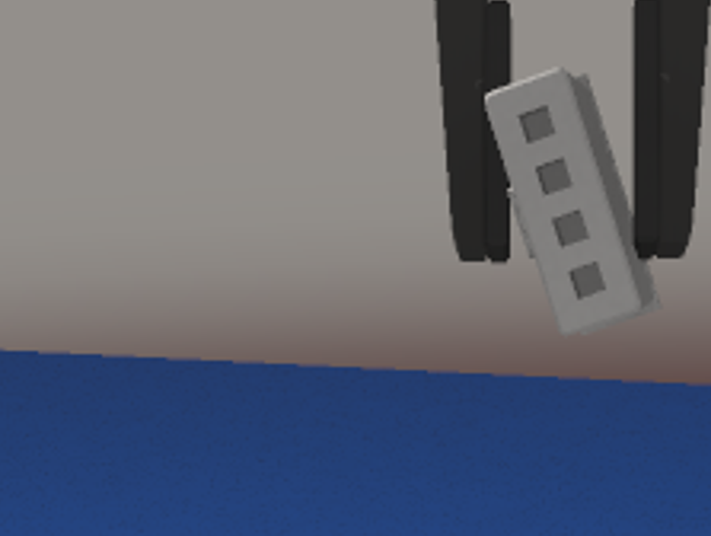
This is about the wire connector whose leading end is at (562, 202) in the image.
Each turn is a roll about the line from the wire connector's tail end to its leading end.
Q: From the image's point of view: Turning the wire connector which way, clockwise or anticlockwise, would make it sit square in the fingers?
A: Clockwise
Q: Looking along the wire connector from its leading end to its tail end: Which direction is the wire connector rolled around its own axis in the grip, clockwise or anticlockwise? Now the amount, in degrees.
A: Anticlockwise, 18 deg
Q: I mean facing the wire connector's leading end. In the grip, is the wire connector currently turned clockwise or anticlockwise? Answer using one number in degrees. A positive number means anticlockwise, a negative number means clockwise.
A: 18
